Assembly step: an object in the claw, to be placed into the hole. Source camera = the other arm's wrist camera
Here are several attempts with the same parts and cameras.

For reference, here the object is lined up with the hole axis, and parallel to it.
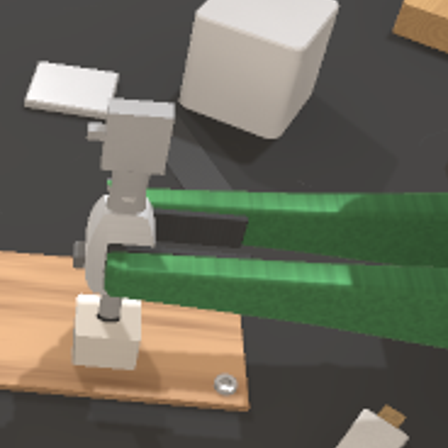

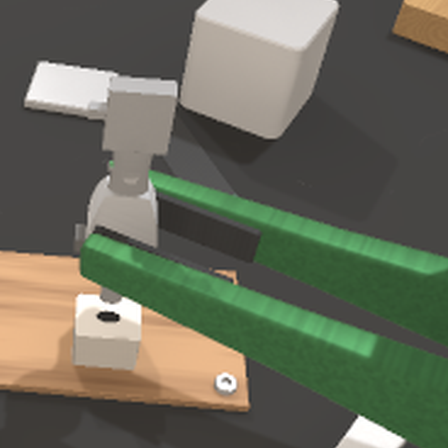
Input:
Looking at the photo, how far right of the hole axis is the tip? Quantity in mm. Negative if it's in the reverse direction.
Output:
-0.2
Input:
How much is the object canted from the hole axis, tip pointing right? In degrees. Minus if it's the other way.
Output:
0
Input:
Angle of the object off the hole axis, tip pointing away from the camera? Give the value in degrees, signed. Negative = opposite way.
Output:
0
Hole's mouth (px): (108, 316)

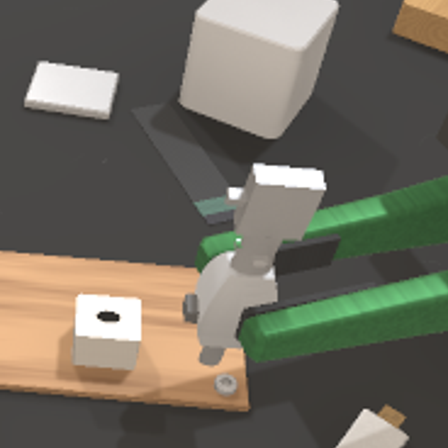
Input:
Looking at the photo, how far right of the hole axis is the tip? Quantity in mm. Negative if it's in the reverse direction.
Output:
+25.1
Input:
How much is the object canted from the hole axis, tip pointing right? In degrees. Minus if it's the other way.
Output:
-4
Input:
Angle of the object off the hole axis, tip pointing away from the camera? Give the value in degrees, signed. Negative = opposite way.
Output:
+4
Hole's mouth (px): (108, 316)

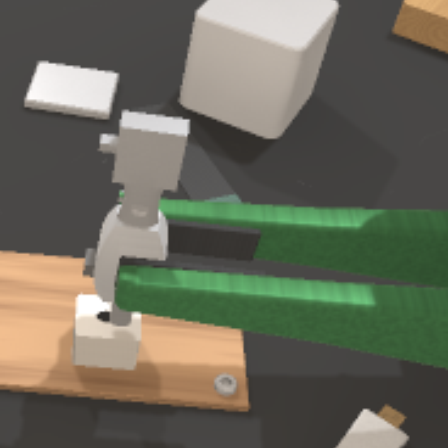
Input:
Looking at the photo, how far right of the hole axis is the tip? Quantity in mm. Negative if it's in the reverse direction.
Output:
+2.8
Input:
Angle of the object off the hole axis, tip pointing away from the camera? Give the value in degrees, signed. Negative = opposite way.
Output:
+2
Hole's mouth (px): (108, 316)

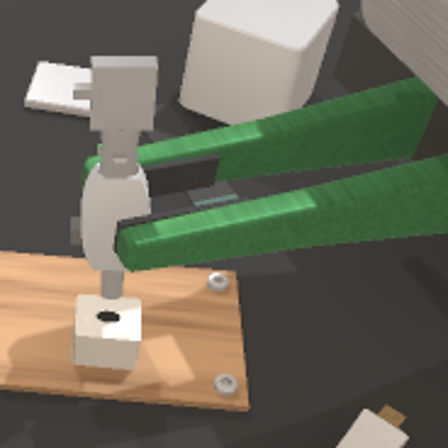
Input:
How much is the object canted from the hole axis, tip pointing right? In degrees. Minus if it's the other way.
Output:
+4
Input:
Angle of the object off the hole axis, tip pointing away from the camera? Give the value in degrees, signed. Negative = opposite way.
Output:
-7
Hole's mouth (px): (108, 316)

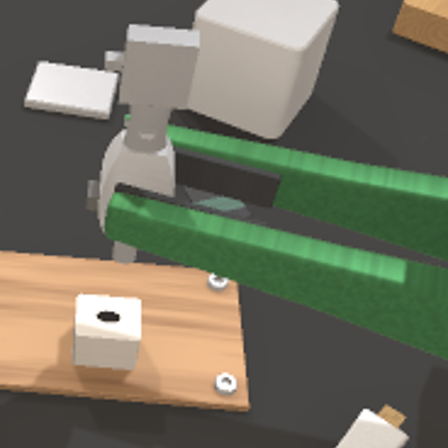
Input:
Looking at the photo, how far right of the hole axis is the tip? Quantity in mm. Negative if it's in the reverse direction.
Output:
+1.3
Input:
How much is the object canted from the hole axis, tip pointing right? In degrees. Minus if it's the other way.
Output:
-1
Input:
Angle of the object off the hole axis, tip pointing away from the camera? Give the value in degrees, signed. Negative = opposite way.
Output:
+3
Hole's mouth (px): (108, 316)

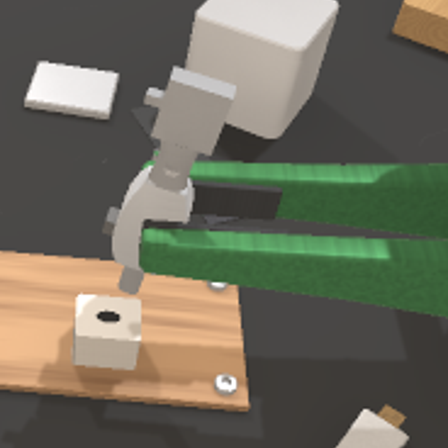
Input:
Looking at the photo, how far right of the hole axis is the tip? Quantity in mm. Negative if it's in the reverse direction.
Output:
+3.4
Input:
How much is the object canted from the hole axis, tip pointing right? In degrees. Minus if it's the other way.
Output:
-7
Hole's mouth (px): (108, 316)

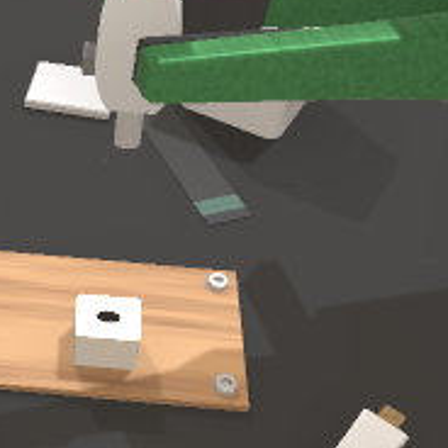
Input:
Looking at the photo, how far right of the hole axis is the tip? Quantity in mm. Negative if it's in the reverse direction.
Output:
-1.8
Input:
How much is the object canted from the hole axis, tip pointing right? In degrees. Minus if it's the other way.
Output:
+1
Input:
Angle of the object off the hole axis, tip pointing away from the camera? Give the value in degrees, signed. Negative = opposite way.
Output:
+1
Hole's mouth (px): (108, 316)
